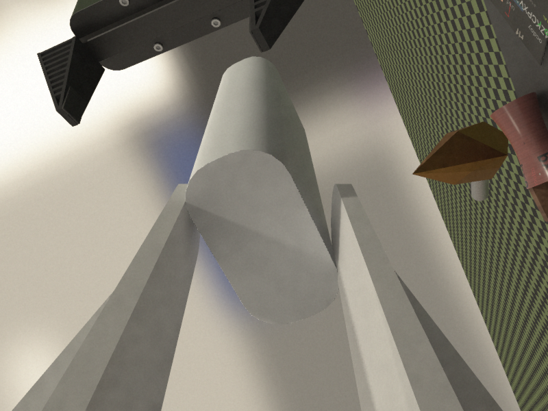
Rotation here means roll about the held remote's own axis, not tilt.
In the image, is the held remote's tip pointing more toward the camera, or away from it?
away
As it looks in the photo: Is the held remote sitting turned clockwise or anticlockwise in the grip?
anticlockwise
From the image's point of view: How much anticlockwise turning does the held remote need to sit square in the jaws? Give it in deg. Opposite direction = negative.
-25
